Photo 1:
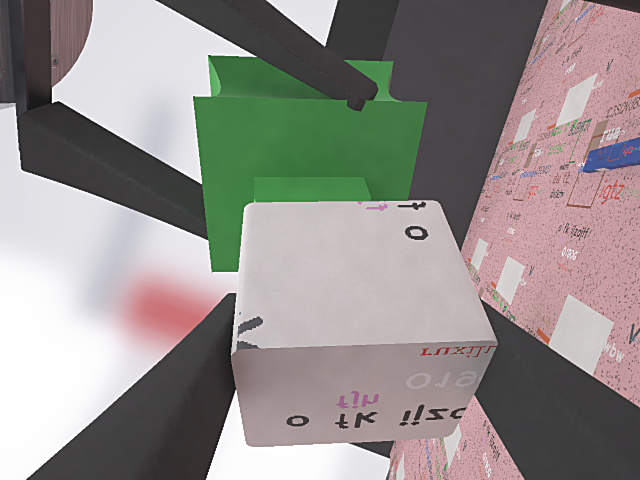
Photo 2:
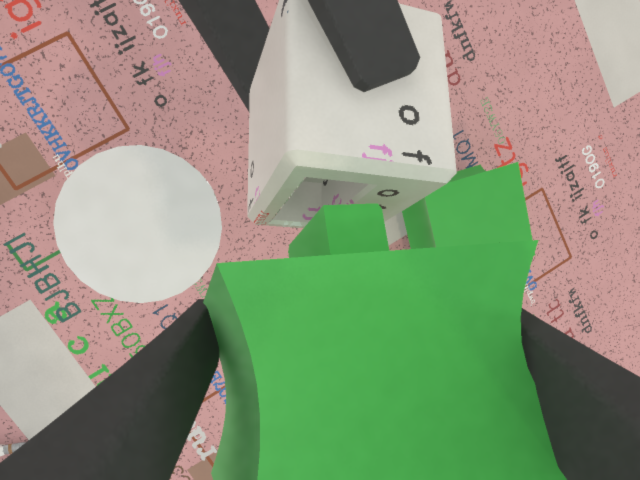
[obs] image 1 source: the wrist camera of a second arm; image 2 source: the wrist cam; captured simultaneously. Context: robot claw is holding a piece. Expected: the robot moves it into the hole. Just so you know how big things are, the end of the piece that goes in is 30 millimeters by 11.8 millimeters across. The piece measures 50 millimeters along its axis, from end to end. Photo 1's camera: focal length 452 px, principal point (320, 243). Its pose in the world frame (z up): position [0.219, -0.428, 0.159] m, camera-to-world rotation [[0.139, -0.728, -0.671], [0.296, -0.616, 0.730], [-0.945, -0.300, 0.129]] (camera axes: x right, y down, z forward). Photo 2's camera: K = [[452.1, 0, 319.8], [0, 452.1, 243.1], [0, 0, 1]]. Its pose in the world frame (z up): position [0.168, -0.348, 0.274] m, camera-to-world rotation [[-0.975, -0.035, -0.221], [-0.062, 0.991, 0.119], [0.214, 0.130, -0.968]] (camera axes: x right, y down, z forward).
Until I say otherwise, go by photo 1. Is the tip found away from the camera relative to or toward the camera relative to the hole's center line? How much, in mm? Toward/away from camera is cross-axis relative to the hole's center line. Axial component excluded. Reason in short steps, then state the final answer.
Photo 1: tip at (312, 221), hole at (345, 238)
Photo 2: tip at (328, 226), hole at (316, 206)
Let g be the gap along the axis, d the offset away from photo 1's camera, and s the offset to the right in photo 1
s ≈ -7.8 mm
In photo 1 it looks 5.9 mm out along the axis: 0.68 g - 0.73 d - 0.04 s = 5.9
In photo 2 it looks 4.4 mm out along the axis: 0.95 g + 0.14 d + 0.28 s = 4.4
Solving: g = 7.1 mm, d = -1.1 mm
=> toward, 1.1 mm

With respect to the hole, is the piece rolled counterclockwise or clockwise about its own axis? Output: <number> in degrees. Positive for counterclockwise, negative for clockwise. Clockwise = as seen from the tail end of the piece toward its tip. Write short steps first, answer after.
Across its tip, its midline runs from (257, 221) to (366, 220)
Matched to the hole, that would run from (257, 222) to (366, 219)
So it's rolled about 2° counterclockwise
=> 2

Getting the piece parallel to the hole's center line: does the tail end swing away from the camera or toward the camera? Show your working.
Tip at (312, 221)
50 mm back along its center line: (299, 141)
If it were straight, that would be at (304, 125)
The difference has a component of 14.1 px away from the camera
At about 2.61 px/mm, that's 14.1 / 2.61 = 5.4 mm
Its tail end leans asin(5.4 / 50) = 6° that way, so its tip points toward the camera
=> toward

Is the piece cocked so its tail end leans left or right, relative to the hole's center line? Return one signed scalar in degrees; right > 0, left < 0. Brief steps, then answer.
Tip at (312, 221)
50 mm back along its center line: (299, 141)
If it were straight, that would be at (304, 125)
The difference has a component of 7.0 px left
At about 2.91 px/mm, that's 7.0 / 2.91 = 2.4 mm
Its tail end leans asin(2.4 / 50) = 3° that way, so its tip points right
=> -3

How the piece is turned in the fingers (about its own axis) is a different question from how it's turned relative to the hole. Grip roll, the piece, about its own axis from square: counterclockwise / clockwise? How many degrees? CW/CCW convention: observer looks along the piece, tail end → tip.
clockwise, 17 deg

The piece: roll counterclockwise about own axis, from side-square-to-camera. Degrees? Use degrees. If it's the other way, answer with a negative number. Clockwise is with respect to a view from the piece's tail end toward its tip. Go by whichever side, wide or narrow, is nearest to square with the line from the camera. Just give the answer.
11
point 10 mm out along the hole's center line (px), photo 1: (341, 213)
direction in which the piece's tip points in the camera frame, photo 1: [0.10, 0.59, -0.80]
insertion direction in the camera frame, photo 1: [0.07, 0.68, -0.73]
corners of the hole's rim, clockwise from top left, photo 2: (308, 179), (371, 186), (322, 226), (272, 223)
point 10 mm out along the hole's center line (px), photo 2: (317, 247)
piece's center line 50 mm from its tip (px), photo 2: (364, 471)
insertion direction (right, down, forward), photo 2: [-0.02, -0.97, 0.24]
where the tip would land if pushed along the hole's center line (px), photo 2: (327, 195)
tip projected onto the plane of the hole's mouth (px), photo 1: (314, 239)
